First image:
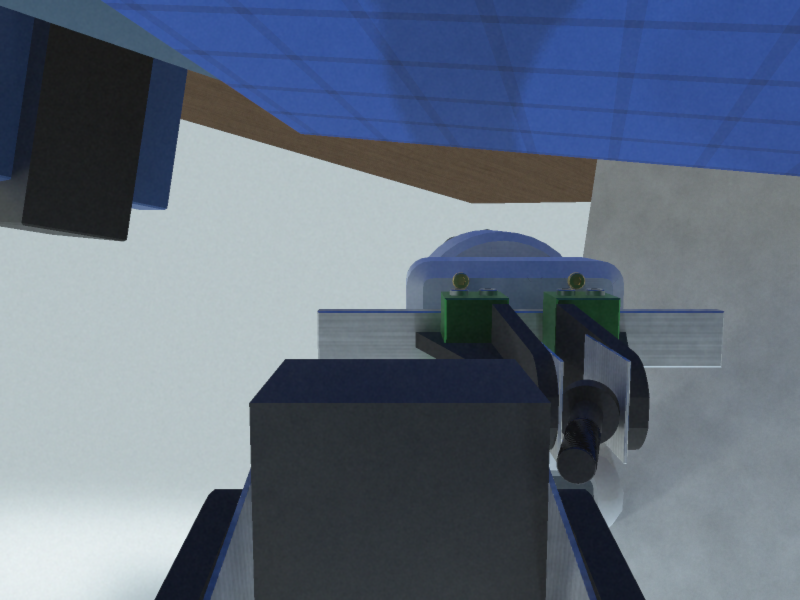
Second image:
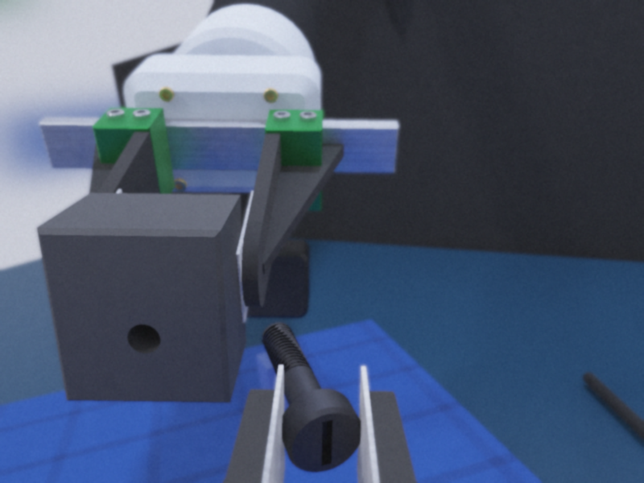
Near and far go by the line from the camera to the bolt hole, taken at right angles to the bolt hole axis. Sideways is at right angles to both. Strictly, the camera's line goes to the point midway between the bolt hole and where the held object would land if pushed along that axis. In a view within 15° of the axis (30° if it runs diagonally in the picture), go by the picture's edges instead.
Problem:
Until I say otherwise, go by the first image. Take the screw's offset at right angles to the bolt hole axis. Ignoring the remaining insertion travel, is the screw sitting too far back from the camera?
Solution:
Yes.
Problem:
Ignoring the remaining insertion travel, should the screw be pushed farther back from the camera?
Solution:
No.
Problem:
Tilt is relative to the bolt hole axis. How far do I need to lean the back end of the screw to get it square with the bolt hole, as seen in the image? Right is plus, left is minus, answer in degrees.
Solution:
-18°
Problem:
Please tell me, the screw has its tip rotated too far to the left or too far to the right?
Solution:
Too far to the left.
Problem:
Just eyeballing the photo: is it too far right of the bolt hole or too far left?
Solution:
It's too far right.
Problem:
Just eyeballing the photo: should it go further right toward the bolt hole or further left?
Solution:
It should go further left.
